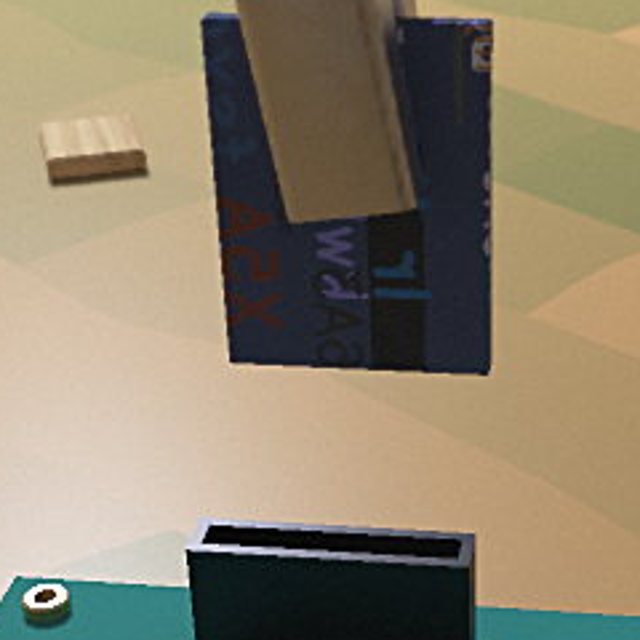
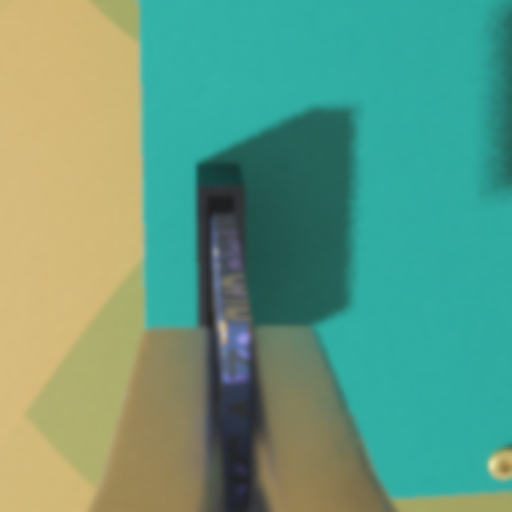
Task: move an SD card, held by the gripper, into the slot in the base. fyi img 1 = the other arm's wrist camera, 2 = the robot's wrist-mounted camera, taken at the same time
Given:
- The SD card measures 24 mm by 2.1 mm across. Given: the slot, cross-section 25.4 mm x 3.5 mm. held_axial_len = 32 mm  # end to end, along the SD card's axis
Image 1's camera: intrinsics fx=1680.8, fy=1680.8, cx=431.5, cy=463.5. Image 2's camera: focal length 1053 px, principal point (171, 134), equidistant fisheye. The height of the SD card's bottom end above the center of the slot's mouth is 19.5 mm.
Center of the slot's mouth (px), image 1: (331, 541)
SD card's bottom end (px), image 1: (360, 365)
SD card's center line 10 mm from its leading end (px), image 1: (356, 265)
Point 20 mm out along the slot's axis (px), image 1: (321, 359)
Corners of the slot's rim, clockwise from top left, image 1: (209, 524), (462, 539), (458, 559), (200, 543)
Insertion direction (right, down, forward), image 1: [0.01, 0.86, 0.51]
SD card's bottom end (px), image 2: (223, 323)
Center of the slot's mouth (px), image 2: (220, 295)
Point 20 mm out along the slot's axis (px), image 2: (225, 356)
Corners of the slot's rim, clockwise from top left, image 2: (206, 195), (234, 195), (234, 389), (207, 389)
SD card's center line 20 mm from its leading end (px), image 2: (230, 402)
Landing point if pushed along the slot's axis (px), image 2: (218, 268)
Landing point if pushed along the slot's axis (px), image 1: (367, 542)

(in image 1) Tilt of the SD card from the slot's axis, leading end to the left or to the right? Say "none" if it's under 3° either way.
none
